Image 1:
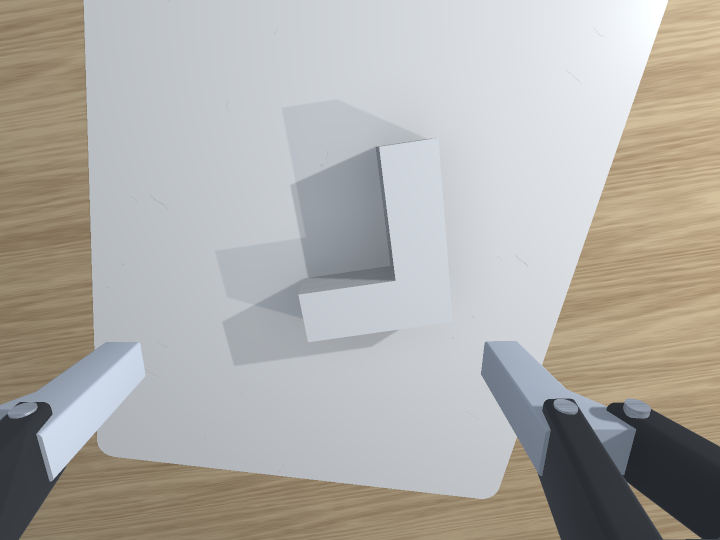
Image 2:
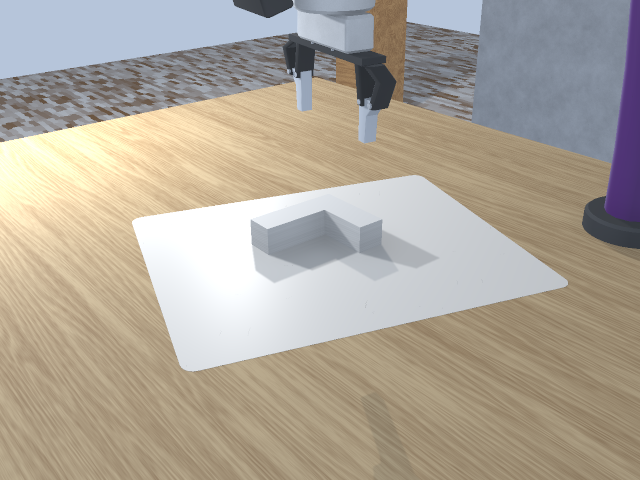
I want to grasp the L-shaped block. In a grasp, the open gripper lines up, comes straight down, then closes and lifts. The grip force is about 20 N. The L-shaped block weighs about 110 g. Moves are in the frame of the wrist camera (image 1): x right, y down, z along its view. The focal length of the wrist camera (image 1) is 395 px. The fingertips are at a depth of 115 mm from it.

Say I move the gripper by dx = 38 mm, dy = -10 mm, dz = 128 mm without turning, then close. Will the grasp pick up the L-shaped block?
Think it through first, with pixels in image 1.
Open fingertips: (318, 295) and (479, 296)
Their height above the table: 5 mm
Way in: a finger hits the L-shaped block at (314, 319).
Answer: No

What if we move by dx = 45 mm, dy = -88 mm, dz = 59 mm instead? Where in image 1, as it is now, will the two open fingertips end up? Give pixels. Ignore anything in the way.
(319, 127) and (543, 129)

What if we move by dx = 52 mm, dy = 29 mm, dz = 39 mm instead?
(332, 411) and (583, 409)
